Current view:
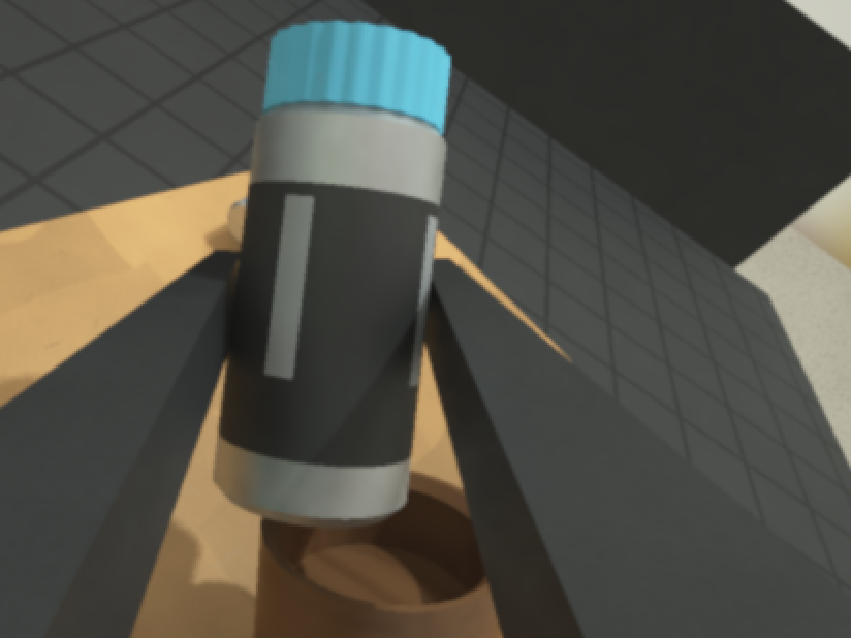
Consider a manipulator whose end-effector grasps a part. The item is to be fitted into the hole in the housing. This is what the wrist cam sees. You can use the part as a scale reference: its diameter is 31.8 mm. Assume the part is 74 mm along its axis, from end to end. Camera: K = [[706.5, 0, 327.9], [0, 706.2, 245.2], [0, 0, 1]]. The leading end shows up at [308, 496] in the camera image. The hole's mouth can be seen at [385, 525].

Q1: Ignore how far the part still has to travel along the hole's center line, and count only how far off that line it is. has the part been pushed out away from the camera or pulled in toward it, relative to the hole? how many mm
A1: pulled in toward the camera, 1.4 mm
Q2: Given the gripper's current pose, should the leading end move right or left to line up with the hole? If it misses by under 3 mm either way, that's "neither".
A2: right
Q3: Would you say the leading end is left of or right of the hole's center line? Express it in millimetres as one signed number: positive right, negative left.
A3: -13.1
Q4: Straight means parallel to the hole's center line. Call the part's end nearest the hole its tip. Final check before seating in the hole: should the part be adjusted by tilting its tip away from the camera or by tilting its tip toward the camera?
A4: It should be adjusted by tilting its tip 13° away from the camera.
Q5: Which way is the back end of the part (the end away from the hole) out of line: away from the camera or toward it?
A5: Away from the camera
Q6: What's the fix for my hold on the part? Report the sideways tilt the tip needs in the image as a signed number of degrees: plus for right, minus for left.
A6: 2°
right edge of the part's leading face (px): [392, 507]
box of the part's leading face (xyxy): [223, 470, 392, 527]
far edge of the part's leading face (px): [313, 473]
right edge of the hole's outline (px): [490, 537]
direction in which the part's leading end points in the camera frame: [-0.12, 0.99, -0.04]
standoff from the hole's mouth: 4.7 mm
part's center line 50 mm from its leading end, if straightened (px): [331, 192]
